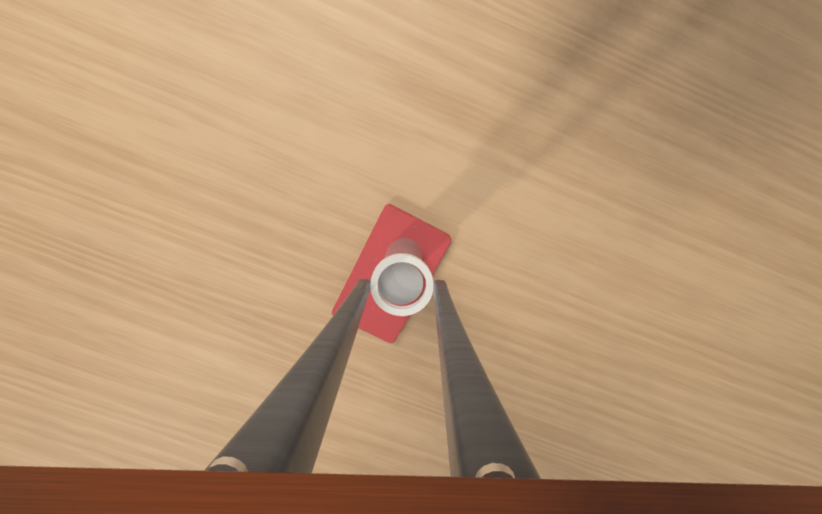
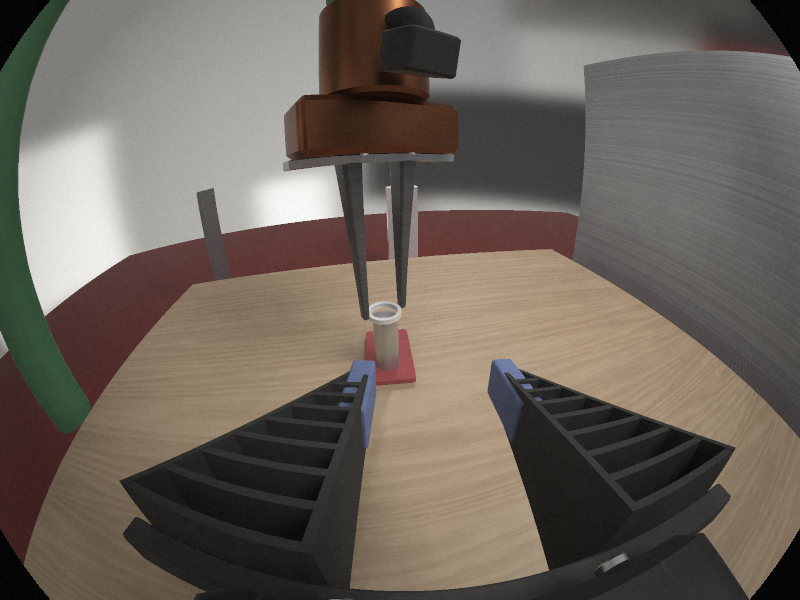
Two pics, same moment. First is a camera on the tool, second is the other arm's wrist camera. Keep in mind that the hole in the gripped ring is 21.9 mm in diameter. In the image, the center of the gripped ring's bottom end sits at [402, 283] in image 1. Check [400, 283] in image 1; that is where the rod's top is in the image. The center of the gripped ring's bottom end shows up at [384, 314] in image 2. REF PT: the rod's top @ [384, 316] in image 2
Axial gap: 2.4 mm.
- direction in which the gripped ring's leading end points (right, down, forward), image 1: [-0.01, -0.21, 0.98]
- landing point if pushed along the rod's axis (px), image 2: [384, 317]
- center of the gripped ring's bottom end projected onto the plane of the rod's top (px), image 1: [402, 281]
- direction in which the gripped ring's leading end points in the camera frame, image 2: [0.02, 0.86, 0.52]
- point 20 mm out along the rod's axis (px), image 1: [398, 299]
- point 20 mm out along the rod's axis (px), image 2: [383, 294]
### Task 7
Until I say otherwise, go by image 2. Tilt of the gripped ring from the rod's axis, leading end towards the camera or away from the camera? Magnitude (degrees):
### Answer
away, 4°
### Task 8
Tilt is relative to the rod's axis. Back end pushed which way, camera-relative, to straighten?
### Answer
Away from the camera.
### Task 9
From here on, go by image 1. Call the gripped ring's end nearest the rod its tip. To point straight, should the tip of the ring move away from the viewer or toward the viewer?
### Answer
toward
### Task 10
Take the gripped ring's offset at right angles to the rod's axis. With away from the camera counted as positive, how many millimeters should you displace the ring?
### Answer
1 mm
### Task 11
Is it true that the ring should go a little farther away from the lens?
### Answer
Yes
